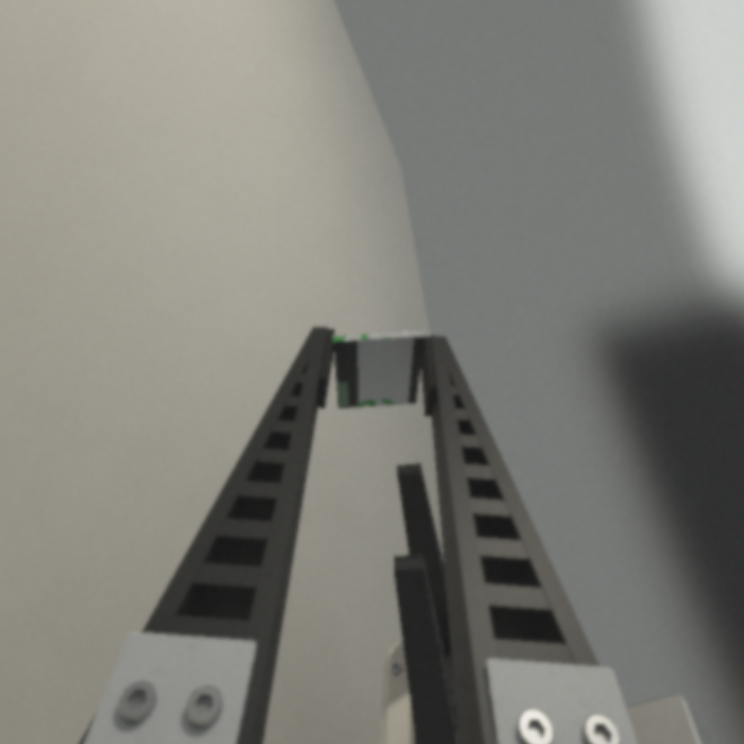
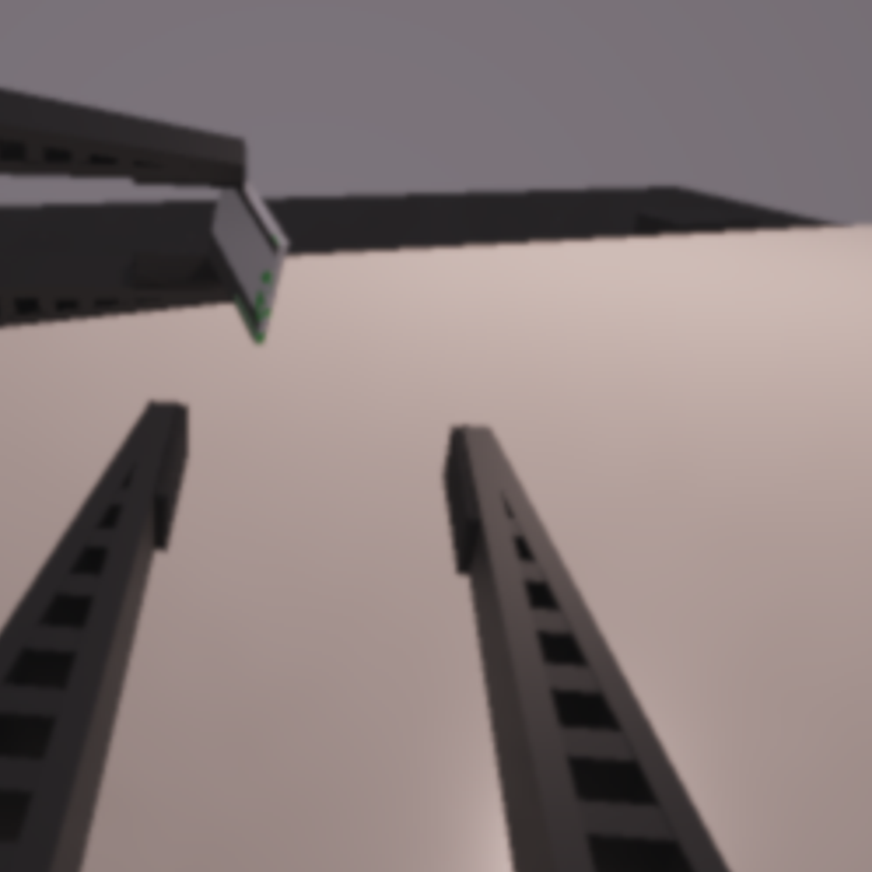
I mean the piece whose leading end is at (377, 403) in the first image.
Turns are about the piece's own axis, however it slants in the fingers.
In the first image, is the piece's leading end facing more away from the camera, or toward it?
away
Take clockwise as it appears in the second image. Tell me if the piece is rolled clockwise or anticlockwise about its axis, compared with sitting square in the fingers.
clockwise
